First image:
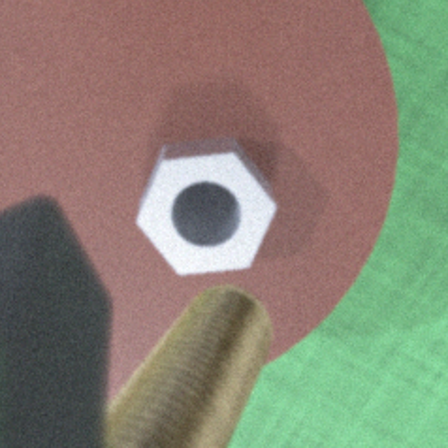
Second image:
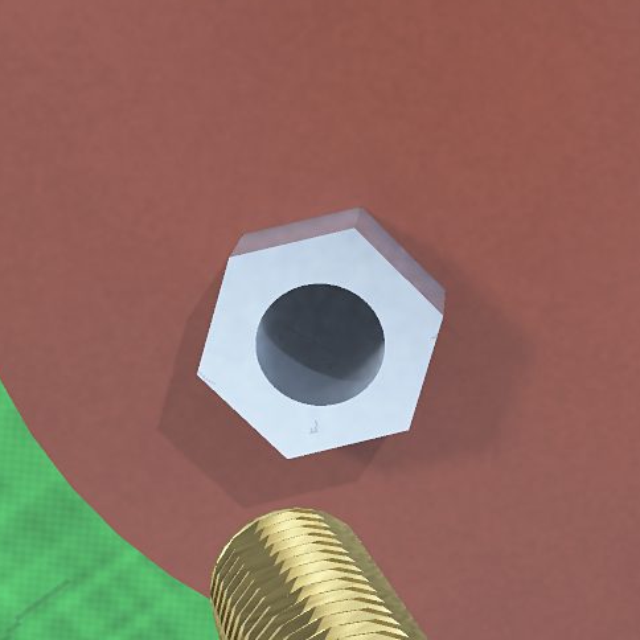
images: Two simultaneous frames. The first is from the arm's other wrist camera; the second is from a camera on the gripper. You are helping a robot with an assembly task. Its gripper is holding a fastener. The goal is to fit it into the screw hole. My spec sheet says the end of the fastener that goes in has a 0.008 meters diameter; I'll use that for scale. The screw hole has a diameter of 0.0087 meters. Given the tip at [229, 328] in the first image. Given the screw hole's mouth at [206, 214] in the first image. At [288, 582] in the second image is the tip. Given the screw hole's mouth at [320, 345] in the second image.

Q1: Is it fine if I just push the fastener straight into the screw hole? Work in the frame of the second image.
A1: Not yet. Tilt the fastener's rear end 13° left and 12° away from the camera, pivoting on its tip. Move the fastener 2.0 mm left and 2.2 mm toward the camera. Then guide it straight in.
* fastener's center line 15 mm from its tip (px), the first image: [187, 397]
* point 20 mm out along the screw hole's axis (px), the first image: [206, 301]
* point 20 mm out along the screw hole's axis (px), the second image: [282, 462]
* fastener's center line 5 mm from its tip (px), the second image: [306, 617]
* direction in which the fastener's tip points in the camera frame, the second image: [-0.36, -0.07, 0.93]
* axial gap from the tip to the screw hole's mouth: 28.6 mm
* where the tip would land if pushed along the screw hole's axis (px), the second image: [341, 383]
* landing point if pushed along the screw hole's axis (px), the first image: [222, 196]
